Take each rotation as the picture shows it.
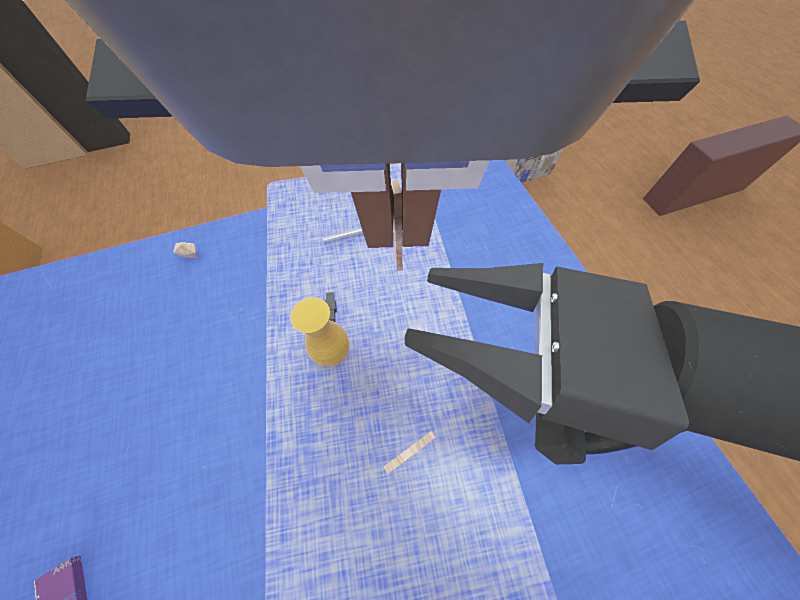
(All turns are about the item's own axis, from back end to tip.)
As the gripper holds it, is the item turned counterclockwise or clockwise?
Counterclockwise
